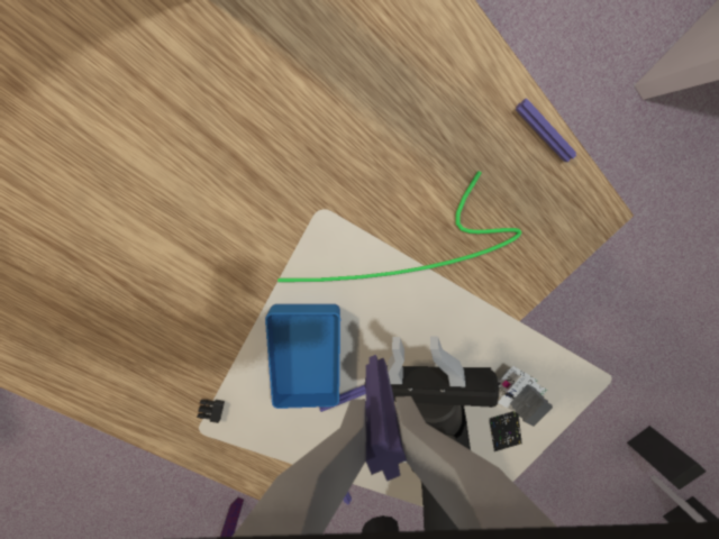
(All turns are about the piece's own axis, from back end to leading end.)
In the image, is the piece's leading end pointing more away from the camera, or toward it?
away
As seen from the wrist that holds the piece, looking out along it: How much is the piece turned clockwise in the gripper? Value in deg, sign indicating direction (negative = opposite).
-19
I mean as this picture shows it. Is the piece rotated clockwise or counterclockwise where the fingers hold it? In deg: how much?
counterclockwise, 19°
